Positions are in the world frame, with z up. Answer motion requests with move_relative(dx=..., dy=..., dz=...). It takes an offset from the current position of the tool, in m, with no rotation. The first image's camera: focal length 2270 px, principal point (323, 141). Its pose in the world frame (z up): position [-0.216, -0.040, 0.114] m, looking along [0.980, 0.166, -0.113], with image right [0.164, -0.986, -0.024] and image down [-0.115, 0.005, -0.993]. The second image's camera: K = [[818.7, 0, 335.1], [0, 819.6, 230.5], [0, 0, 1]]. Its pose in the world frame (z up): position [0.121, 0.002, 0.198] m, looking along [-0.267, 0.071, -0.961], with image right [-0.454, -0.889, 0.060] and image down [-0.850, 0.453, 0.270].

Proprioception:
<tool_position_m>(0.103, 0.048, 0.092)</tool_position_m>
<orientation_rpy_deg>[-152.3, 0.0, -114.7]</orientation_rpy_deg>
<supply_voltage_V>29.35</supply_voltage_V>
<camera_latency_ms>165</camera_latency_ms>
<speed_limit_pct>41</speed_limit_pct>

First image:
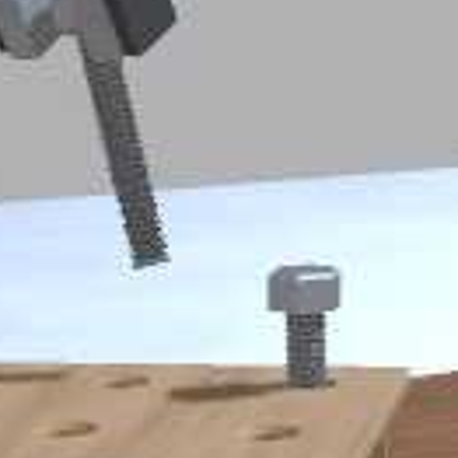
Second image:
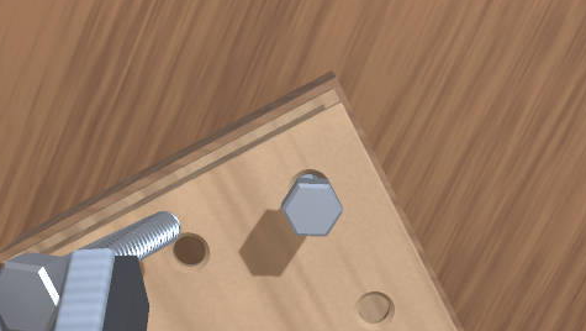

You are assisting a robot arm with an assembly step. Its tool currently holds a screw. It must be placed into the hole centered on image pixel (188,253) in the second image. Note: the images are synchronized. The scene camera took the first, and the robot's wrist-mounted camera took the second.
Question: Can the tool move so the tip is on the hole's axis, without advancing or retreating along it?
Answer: move_relative(dx=-0.009, dy=0.003, dz=0.000)
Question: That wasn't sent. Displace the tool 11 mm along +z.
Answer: move_relative(dx=0.000, dy=0.000, dz=0.011)
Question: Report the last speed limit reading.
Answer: 41%
